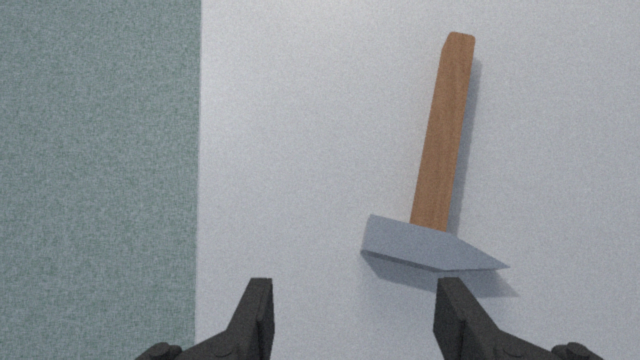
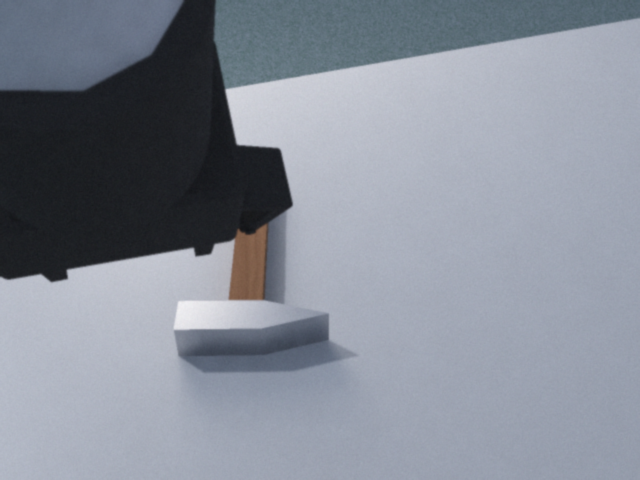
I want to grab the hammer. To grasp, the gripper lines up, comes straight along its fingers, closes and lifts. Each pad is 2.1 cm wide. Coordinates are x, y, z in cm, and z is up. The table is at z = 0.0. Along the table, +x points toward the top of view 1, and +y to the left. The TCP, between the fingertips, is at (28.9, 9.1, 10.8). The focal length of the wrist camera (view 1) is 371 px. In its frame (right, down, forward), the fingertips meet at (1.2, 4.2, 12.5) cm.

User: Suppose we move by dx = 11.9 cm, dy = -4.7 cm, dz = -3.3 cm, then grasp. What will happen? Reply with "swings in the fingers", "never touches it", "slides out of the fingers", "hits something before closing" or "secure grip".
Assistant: never touches it

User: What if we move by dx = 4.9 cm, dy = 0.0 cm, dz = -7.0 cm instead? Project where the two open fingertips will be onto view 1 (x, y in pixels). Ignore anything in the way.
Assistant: (293, 209) and (390, 208)

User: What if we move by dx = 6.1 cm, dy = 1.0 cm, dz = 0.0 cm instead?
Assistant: (254, 138) and (394, 137)

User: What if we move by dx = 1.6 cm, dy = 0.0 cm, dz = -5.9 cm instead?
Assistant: (290, 269) and (398, 268)

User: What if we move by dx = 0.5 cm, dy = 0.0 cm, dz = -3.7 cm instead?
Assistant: (285, 290) and (409, 290)

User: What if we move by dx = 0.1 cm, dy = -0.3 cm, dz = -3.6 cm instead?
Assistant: (292, 301) and (418, 300)

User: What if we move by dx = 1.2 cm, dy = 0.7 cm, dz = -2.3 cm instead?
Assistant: (266, 271) and (398, 271)

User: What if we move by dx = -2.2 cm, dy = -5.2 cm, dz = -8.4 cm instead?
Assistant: (390, 344) and (492, 344)
